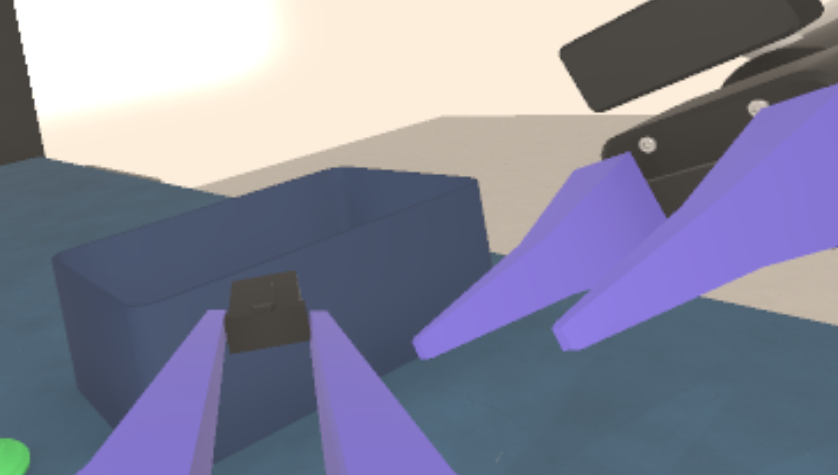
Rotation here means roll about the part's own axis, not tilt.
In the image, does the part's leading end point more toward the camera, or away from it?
Away
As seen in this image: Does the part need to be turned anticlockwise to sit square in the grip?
No
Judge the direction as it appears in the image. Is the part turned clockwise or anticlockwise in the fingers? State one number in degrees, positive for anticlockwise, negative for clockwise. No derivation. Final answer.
11
